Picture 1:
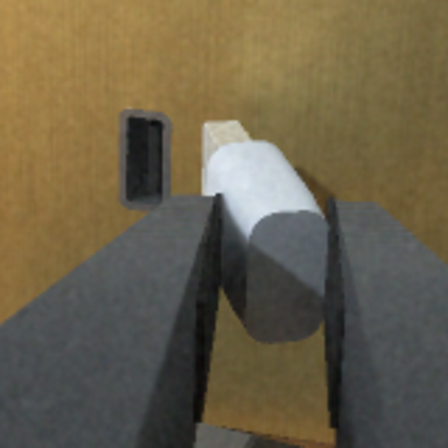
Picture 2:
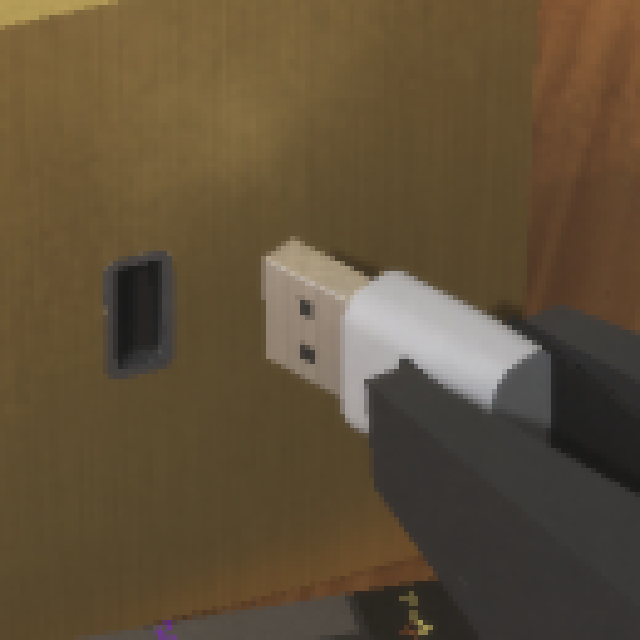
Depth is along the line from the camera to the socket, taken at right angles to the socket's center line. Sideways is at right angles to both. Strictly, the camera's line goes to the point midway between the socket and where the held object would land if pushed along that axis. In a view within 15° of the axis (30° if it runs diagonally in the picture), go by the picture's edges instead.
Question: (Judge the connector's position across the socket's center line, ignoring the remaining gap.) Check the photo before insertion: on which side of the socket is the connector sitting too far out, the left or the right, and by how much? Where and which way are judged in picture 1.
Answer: The right, 12 mm
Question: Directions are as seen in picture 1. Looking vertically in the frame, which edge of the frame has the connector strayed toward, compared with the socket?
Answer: The top edge
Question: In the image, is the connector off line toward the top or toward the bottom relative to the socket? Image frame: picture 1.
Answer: Toward the top
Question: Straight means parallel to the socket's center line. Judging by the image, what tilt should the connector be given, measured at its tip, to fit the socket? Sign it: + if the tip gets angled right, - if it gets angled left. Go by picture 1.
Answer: 26°
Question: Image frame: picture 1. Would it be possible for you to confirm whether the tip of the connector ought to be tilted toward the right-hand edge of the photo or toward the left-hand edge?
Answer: It ought to be tilted toward the right-hand edge.
